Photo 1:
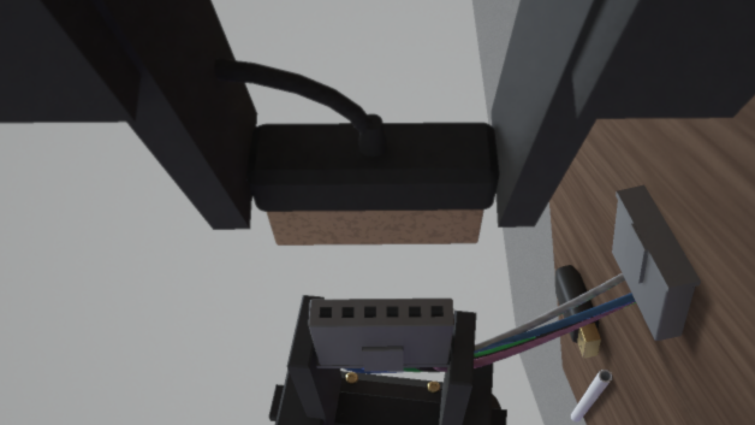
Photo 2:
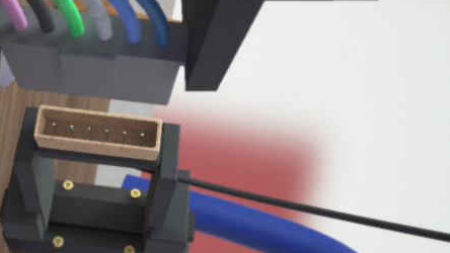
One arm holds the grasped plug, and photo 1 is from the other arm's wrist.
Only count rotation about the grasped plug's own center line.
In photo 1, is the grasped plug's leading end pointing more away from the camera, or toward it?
toward

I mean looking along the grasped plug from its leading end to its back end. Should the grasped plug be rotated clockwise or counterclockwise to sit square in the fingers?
clockwise

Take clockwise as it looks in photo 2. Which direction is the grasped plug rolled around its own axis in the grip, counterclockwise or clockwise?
clockwise

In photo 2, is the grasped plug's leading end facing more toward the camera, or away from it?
away

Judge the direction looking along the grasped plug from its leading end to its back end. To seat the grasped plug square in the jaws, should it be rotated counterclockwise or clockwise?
clockwise
